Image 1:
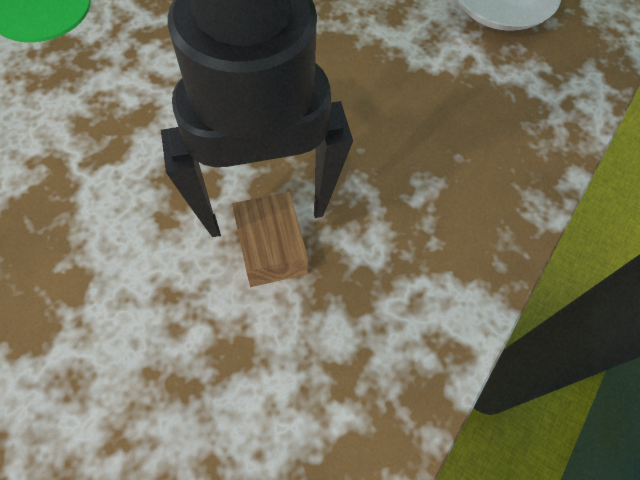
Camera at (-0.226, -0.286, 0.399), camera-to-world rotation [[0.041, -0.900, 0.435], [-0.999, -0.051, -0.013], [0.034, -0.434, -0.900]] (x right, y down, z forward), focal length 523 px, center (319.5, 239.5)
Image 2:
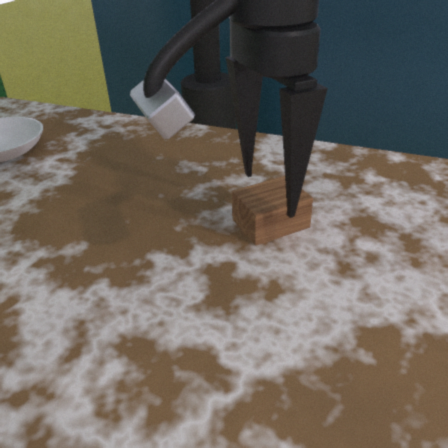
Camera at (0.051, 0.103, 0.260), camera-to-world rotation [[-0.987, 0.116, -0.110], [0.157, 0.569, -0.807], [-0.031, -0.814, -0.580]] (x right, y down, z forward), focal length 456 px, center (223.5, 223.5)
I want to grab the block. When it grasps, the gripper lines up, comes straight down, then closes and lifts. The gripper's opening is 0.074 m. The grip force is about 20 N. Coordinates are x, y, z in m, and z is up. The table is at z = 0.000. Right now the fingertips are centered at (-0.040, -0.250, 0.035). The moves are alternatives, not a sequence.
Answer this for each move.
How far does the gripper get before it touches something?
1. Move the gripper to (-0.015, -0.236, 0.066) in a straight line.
All the way
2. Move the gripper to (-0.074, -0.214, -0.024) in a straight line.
About 0.024 m
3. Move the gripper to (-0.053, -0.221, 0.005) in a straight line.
About 0.019 m
